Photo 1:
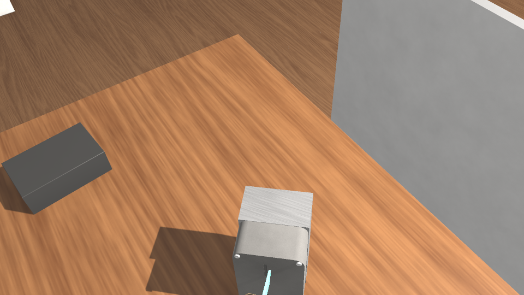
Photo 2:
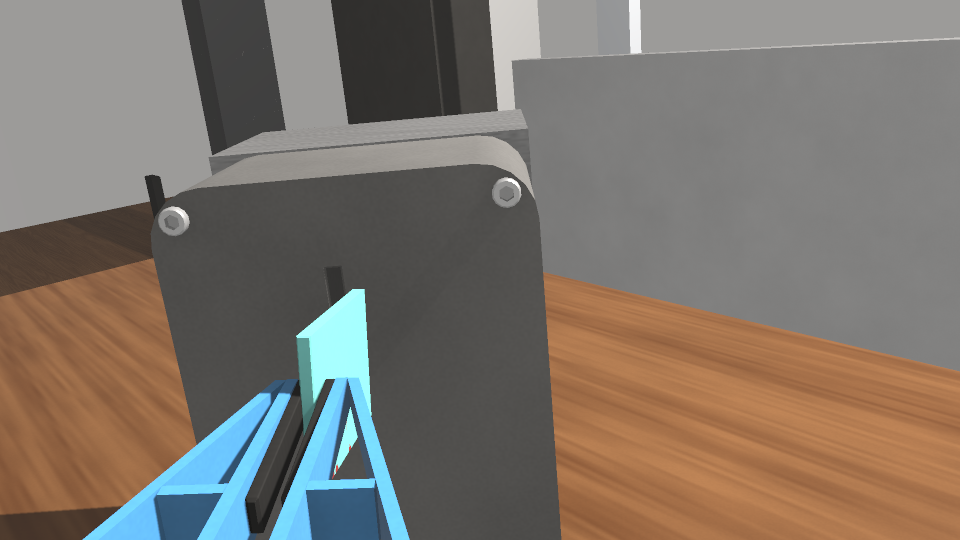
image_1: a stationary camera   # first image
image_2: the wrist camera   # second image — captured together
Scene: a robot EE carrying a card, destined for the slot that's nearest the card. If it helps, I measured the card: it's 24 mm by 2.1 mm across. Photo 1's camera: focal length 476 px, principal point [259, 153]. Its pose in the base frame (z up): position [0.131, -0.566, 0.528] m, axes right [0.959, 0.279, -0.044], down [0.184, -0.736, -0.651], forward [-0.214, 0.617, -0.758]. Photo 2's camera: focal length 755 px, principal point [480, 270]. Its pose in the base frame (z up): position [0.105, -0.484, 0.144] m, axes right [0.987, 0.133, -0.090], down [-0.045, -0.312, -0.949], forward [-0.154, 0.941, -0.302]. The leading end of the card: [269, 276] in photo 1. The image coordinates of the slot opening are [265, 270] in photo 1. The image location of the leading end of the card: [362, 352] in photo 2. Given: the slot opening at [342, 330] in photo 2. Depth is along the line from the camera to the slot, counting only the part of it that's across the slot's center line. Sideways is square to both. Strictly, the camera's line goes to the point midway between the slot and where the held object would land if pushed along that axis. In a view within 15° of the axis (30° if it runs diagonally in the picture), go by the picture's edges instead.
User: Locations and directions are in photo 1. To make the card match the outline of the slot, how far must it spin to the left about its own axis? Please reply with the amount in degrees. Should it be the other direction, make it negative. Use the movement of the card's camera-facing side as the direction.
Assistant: 3
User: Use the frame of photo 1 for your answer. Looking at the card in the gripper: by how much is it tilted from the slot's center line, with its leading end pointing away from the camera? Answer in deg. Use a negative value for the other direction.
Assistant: 7
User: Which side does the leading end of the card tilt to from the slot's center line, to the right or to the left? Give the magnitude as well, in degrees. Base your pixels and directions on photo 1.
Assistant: 4 deg right
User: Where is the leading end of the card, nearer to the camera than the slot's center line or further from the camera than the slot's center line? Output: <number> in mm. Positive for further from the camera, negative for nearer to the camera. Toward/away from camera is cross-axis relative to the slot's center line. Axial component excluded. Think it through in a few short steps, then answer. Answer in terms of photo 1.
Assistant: Photo 1: leading end at [269, 276], slot at [265, 270]
Photo 2: leading end at [362, 352], slot at [342, 330]
Let g be the gap along the axis, d the offset away from photo 1's camera, and s the offset to the right in photo 1
s ≈ 4.5 mm
In photo 1 it looks 5.1 mm out along the axis: 0.9 g + 0.44 d = 5.1
In photo 2 it looks 2.1 mm out along the axis: 0.42 g + 0.81 d - 0.4 s = 2.1
Solving: g = 4.4 mm, d = 2.5 mm
So: 2.5
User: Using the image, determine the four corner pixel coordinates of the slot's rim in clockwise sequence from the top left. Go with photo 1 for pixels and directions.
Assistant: [263, 264], [266, 265], [267, 276], [264, 276]
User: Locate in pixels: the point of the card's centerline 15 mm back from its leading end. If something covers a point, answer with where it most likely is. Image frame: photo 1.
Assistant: [265, 289]
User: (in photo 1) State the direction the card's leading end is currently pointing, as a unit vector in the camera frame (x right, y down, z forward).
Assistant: [0.23, -0.66, 0.72]
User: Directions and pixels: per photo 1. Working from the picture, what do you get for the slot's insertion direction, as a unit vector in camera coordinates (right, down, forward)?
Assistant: [0.16, -0.75, 0.64]
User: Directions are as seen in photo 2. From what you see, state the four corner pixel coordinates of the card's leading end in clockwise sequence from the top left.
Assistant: [353, 288], [364, 288], [371, 414], [360, 414]
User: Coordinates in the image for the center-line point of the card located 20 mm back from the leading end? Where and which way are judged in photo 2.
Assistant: [332, 389]
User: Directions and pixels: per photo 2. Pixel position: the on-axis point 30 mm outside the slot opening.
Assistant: [305, 406]
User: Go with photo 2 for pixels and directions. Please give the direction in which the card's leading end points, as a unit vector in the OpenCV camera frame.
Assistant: [0.09, -0.18, 0.98]
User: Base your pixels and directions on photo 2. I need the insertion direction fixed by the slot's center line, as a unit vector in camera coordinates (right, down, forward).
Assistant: [0.01, -0.30, 0.95]
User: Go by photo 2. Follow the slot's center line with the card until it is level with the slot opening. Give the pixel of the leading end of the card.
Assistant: [366, 342]
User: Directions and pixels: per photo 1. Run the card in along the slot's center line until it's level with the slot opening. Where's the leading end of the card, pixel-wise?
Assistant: [269, 272]
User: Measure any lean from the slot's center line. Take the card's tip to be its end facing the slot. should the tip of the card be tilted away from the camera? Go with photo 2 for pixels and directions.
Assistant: no
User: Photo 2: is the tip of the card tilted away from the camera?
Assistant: yes
